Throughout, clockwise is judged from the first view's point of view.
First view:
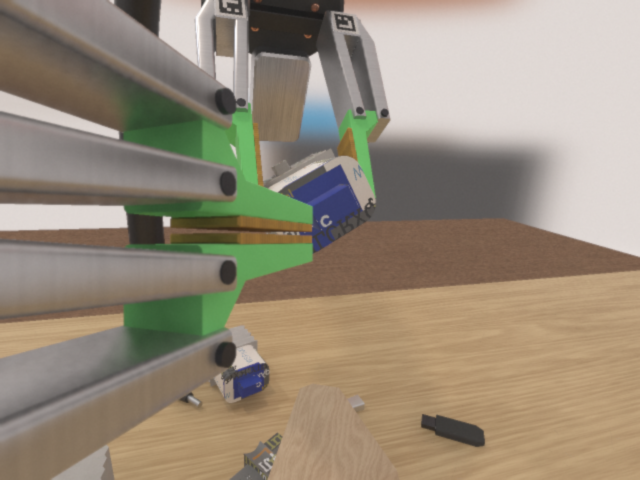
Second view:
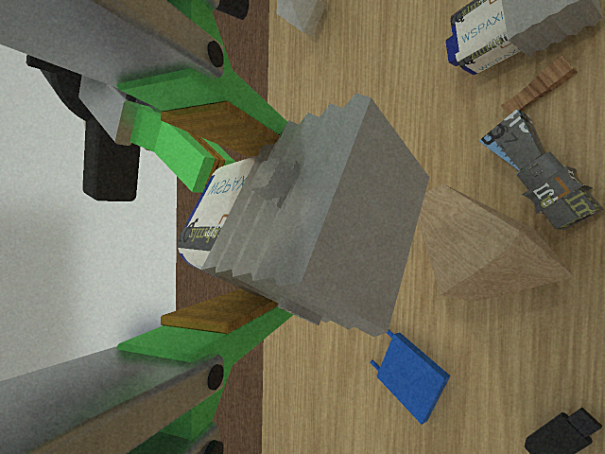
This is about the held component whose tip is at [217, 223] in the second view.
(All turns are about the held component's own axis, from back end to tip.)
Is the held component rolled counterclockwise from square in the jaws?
Yes

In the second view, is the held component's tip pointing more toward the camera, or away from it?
Away

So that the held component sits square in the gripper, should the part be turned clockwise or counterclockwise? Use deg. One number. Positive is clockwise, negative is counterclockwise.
29

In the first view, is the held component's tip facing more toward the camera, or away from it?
Toward
